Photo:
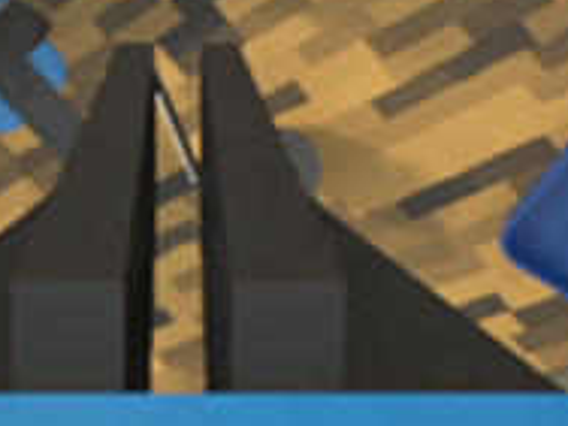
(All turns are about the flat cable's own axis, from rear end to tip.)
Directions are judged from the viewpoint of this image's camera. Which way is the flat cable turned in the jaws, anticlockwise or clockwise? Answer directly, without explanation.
Anticlockwise
